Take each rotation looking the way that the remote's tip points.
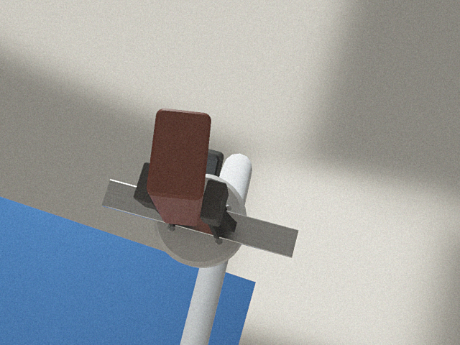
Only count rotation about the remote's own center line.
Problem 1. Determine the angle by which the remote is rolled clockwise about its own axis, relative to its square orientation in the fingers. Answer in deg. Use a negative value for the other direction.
10.1
